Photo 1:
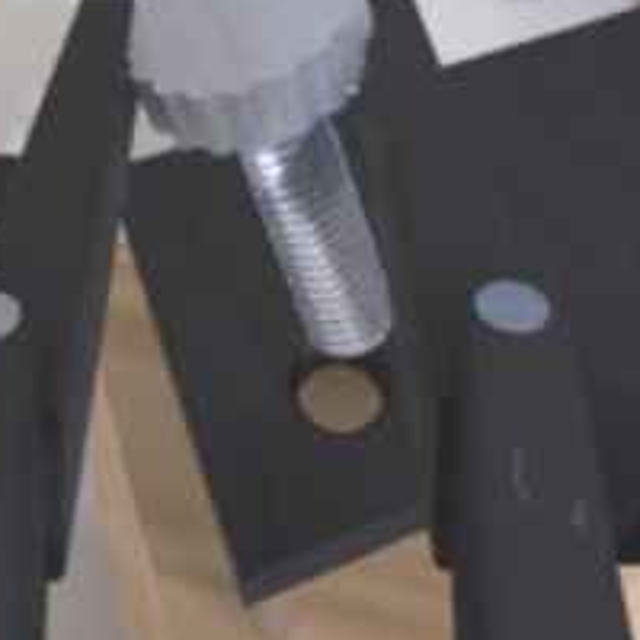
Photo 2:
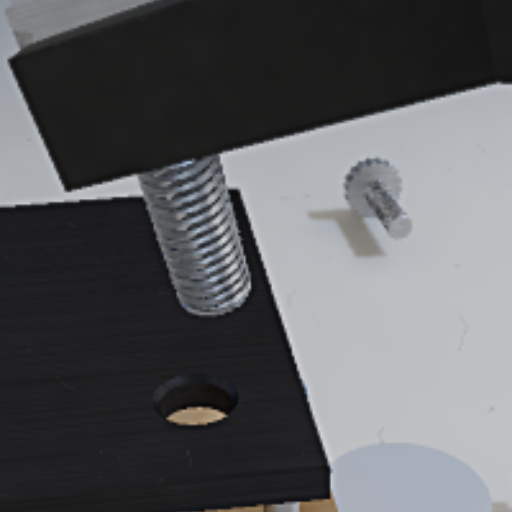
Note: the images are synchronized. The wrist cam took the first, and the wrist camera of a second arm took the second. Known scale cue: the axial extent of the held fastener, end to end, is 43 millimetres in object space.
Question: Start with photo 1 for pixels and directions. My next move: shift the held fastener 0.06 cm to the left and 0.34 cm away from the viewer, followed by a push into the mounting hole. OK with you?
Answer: Not yet. Tilt the held fastener's upper end 17° to the right and 5° toward the viewer, pivoting on its tip. Then make that move, and guide it straight in.
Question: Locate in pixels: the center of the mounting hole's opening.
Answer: [341, 382]
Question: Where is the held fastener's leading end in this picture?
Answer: [350, 318]
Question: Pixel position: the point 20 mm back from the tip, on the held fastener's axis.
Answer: [302, 183]
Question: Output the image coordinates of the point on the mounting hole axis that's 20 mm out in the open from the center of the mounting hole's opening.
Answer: [347, 275]
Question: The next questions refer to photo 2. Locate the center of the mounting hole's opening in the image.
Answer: [195, 398]
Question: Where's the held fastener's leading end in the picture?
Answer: [215, 291]
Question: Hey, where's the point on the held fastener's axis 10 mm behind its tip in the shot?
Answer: [197, 233]
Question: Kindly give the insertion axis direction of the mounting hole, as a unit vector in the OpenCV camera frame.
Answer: [0.04, 0.81, 0.58]
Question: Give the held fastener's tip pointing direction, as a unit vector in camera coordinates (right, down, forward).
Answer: [0.23, 0.63, 0.74]
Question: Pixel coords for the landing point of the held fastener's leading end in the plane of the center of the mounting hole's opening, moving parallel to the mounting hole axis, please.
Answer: [219, 400]
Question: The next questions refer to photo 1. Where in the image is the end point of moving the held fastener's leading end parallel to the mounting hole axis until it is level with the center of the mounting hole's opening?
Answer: [345, 411]
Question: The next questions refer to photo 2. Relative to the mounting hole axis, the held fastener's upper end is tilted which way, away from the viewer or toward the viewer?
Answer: toward
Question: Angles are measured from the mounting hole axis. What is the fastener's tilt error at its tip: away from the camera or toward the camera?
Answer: The tip is off by 14° away from the camera.
